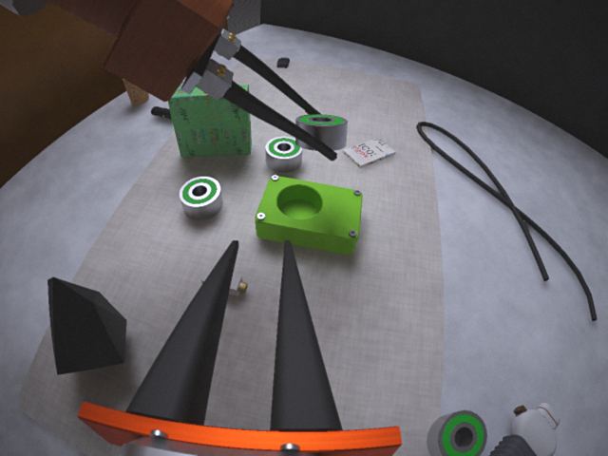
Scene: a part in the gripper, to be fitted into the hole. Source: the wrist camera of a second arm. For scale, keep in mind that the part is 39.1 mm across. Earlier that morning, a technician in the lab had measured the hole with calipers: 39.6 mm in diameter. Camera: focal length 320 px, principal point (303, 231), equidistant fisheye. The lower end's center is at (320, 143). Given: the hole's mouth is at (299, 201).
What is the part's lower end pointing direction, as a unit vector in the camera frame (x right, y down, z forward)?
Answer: [-0.02, 0.84, 0.55]
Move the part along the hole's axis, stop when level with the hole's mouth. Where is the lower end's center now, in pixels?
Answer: (314, 192)
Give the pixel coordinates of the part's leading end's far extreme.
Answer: (321, 136)
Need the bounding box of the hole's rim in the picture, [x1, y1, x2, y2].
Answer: [276, 185, 322, 218]
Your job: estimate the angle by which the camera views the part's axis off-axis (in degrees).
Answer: 73°
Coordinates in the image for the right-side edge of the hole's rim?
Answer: (322, 203)
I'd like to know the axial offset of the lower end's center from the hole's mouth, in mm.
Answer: 55 mm
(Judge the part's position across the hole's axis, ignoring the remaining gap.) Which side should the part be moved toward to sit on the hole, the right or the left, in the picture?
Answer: left
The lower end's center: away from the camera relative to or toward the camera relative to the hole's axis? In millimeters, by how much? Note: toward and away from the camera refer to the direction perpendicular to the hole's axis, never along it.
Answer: Away, 12 mm
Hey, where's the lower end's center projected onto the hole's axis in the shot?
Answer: (303, 150)
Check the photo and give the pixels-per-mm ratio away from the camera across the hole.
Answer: 0.8
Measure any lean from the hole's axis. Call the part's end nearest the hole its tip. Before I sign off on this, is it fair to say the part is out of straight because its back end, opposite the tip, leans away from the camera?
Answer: Yes
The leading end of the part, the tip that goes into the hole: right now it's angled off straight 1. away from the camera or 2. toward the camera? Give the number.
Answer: 2
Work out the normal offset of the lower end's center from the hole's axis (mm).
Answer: 17 mm
